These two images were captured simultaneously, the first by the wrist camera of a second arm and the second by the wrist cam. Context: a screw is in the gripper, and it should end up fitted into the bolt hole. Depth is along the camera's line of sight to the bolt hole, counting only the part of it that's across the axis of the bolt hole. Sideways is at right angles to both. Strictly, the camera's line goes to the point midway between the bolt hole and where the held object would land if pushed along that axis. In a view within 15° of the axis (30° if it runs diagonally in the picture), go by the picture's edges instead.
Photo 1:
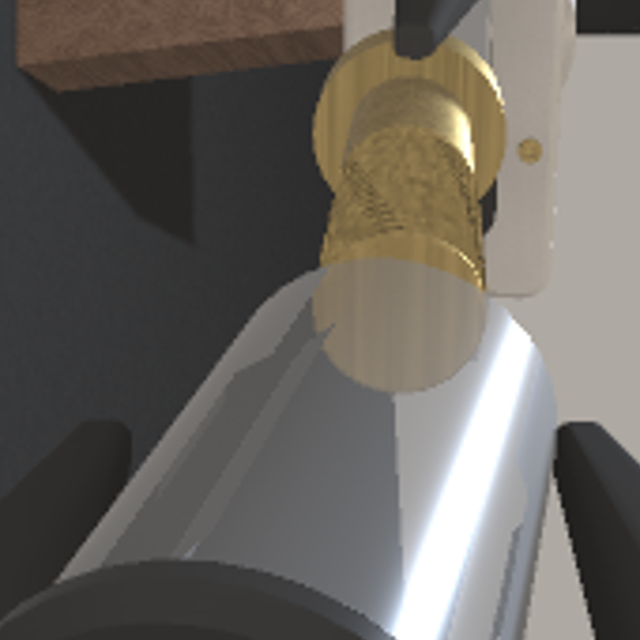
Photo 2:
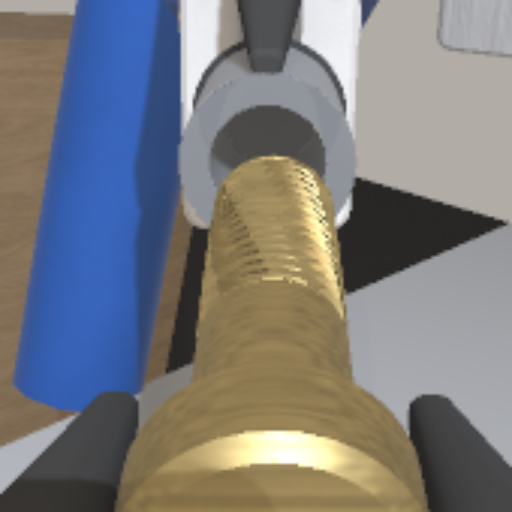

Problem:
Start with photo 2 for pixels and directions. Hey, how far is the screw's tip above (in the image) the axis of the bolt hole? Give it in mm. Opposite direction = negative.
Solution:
-3.1

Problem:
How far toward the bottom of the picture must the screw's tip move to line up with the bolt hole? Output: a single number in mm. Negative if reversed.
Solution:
-3.1

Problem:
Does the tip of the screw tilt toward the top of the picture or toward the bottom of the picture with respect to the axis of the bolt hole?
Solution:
Up

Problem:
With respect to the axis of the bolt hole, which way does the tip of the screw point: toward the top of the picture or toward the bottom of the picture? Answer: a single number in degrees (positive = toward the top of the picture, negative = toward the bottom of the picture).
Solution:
9

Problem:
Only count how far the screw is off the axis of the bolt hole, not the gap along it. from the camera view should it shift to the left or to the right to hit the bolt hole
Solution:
to the left

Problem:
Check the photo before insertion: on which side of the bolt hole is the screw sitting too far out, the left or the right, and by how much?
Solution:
The right, 1.0 mm
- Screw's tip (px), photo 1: (400, 315)
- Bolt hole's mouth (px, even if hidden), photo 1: (388, 419)
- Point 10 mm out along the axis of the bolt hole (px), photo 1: (405, 378)
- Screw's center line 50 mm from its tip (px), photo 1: (407, 186)
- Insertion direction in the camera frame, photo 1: [-0.16, 0.27, -0.95]
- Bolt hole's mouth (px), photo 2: (267, 162)
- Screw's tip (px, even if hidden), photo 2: (273, 210)
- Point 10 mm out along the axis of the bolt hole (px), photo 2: (267, 173)
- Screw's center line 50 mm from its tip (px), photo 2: (272, 359)
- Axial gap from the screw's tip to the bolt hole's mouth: 24.4 mm
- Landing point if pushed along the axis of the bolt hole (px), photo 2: (273, 179)
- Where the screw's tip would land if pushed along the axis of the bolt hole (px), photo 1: (356, 405)
